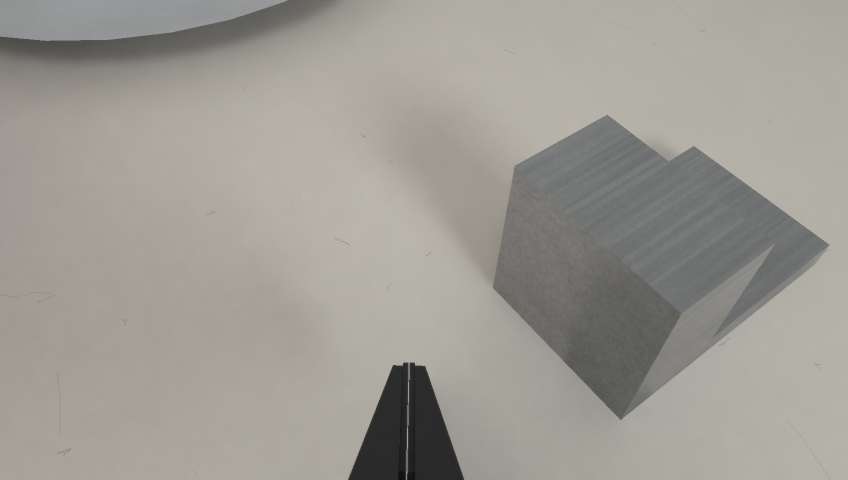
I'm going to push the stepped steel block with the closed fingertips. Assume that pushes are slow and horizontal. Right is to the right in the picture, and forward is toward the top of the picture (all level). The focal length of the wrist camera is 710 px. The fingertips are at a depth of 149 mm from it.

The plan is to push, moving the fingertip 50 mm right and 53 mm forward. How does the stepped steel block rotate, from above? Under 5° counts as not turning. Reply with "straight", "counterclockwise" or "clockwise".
clockwise

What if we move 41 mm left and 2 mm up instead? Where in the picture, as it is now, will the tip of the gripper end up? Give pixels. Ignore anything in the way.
(210, 389)

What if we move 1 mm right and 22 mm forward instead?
(412, 308)

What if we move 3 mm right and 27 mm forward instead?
(421, 290)

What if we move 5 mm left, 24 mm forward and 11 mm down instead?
(387, 325)

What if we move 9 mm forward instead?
(408, 358)

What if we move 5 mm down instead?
(408, 407)

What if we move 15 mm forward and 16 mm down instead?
(408, 369)
